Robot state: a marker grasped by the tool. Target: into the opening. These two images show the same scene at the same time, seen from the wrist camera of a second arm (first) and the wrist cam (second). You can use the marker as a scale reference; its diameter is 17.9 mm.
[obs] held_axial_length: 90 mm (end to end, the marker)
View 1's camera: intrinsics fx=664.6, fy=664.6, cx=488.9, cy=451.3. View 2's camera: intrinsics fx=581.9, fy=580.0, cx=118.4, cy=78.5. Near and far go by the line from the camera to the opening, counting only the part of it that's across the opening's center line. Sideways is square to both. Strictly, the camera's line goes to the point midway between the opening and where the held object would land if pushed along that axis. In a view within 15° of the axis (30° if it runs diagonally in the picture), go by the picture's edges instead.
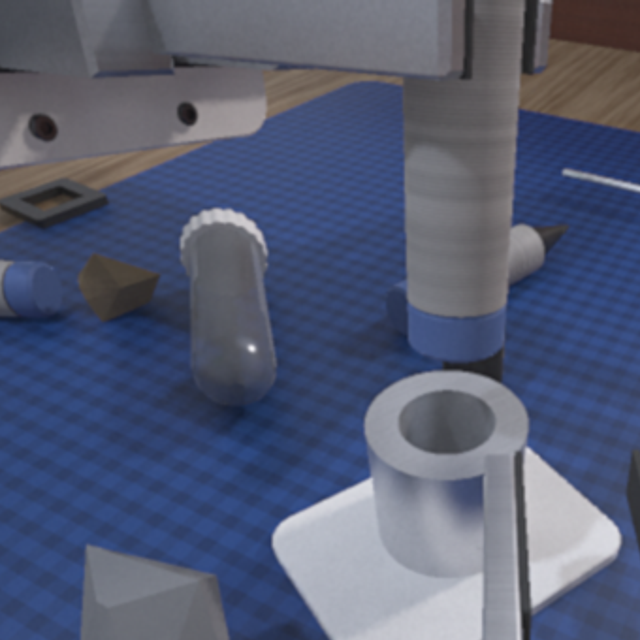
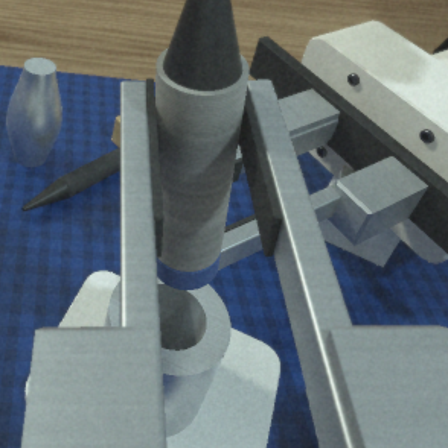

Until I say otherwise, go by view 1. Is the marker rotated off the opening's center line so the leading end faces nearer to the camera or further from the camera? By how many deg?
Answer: nearer, 11 deg
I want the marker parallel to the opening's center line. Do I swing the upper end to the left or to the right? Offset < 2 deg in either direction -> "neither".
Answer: neither
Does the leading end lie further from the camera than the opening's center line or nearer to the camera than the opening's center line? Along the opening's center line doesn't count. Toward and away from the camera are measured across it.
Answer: nearer
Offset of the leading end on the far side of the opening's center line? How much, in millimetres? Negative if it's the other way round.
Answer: -1
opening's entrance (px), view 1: (447, 420)
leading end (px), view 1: (456, 344)
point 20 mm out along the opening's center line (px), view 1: (445, 341)
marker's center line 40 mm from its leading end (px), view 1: (460, 107)
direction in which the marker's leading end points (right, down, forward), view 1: [-0.04, 0.84, 0.54]
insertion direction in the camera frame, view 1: [-0.03, 0.72, 0.70]
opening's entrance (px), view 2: (170, 315)
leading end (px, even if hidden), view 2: (184, 261)
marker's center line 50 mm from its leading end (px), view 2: (197, 119)
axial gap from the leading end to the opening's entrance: 20 mm
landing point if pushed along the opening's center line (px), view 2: (168, 308)
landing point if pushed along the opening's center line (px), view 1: (456, 423)
